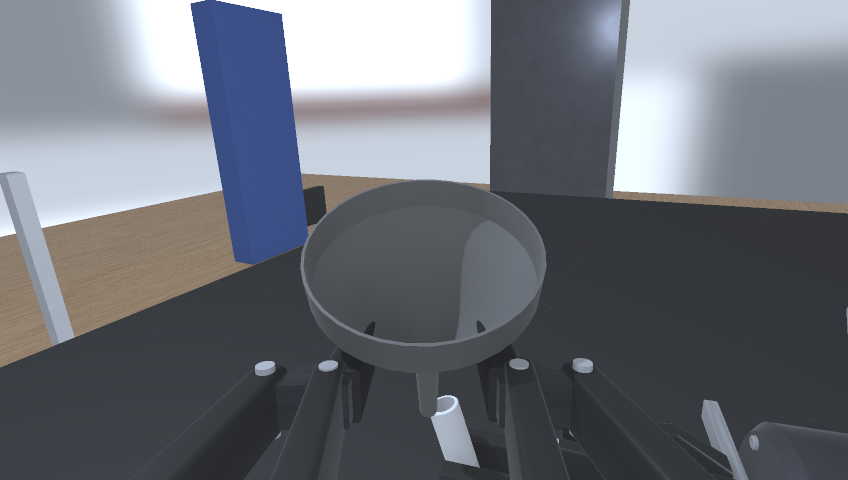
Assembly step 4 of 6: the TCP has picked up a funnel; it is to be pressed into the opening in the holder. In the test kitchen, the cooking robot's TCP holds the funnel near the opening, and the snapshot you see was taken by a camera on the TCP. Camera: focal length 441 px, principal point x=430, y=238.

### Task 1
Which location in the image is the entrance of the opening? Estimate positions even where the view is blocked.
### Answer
x=442, y=404

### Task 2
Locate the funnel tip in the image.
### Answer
x=428, y=408

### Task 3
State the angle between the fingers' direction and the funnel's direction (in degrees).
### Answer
60.7

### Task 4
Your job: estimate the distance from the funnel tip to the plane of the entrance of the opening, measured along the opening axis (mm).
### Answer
6.4

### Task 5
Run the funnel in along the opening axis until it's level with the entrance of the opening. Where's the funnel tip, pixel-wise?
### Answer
x=433, y=423

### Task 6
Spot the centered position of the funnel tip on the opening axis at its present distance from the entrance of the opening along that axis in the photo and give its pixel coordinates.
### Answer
x=438, y=390

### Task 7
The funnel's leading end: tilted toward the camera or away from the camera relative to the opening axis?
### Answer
Away

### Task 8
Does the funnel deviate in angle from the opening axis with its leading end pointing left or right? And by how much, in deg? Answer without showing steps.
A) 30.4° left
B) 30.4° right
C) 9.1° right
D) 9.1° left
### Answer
D

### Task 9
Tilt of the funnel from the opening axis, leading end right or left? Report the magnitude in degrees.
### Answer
9.1° left

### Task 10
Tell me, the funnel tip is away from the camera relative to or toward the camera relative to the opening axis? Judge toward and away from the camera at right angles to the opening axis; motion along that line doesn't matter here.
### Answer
Toward

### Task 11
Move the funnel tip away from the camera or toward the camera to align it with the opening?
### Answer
Away
